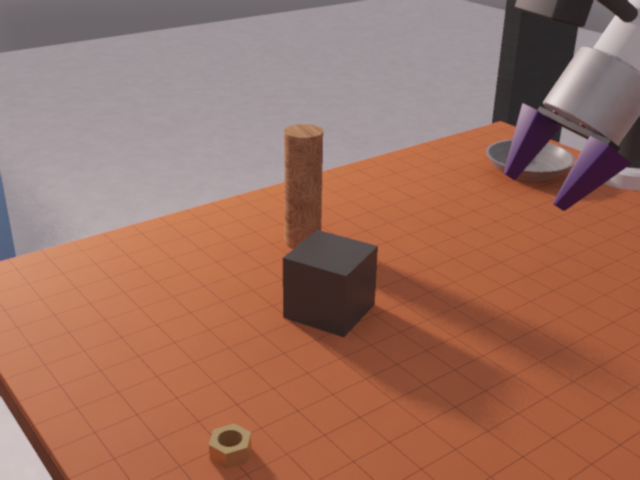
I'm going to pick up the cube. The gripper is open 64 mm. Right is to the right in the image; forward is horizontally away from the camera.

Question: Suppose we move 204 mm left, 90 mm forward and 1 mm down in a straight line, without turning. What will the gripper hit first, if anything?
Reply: The cylinder
